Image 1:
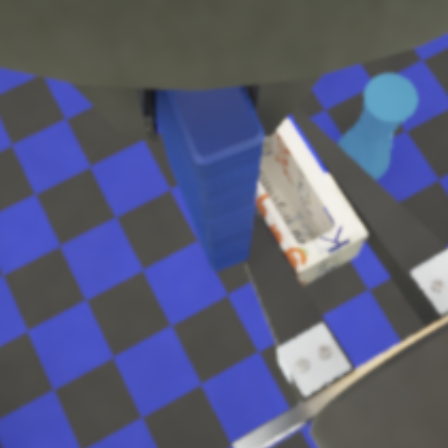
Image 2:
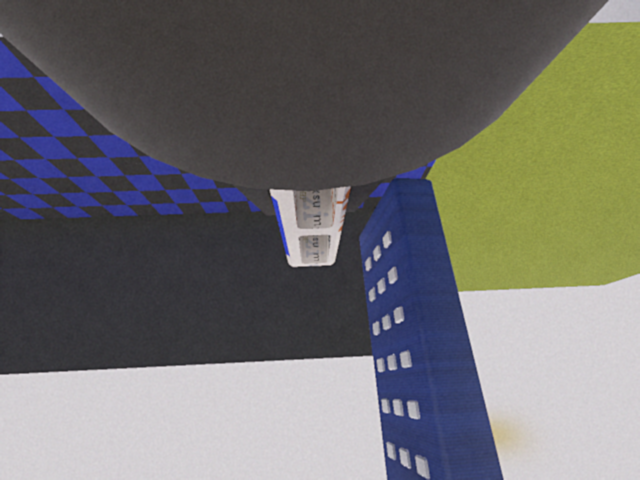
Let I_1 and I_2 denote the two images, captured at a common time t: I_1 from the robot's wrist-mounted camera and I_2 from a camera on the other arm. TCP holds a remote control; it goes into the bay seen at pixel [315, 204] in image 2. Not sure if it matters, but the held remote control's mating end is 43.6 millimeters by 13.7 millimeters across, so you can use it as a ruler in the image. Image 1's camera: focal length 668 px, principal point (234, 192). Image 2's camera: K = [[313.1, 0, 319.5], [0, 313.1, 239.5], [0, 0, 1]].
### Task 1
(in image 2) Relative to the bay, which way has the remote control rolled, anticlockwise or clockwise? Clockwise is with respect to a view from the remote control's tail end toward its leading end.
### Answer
clockwise
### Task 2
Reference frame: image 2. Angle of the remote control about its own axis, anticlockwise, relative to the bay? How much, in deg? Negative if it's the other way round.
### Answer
-7
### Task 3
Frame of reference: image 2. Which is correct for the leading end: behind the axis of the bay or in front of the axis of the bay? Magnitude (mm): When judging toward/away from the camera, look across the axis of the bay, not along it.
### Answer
behind, 9.0 mm
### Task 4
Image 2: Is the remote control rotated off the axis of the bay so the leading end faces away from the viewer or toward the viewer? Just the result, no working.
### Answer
away
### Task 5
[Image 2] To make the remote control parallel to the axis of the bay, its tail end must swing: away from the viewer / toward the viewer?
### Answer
away
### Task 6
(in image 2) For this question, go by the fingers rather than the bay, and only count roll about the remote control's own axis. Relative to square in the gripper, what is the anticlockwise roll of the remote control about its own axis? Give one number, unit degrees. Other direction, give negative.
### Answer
19
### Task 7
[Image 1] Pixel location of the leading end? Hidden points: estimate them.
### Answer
(208, 207)
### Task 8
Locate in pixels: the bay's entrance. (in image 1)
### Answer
(285, 183)
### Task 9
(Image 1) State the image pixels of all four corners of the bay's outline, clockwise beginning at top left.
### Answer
(235, 141), (272, 122), (338, 226), (299, 247)
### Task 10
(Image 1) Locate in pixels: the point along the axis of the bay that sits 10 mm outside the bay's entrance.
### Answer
(286, 172)
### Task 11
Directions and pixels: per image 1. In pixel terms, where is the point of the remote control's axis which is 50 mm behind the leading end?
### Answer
(202, 158)
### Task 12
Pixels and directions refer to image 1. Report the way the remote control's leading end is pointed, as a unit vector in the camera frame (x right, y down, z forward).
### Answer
[-0.01, 0.29, 0.96]
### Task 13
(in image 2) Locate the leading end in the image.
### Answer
(389, 211)
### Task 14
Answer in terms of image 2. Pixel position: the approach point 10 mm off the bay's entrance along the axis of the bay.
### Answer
(316, 229)
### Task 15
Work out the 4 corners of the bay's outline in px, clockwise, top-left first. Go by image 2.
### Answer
(290, 169), (341, 168), (332, 228), (297, 229)
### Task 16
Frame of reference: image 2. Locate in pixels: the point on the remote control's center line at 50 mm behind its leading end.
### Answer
(412, 351)
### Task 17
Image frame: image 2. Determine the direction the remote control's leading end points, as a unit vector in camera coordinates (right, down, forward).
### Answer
[-0.05, -0.90, 0.43]
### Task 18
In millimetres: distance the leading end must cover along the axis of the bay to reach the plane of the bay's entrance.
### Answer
1.7 mm
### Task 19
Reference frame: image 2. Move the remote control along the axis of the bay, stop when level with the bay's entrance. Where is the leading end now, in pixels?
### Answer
(389, 207)
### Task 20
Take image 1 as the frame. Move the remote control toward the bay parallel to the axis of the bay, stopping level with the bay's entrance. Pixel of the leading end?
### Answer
(208, 209)
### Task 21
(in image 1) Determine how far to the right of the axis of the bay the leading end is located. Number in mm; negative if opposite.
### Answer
-27.1
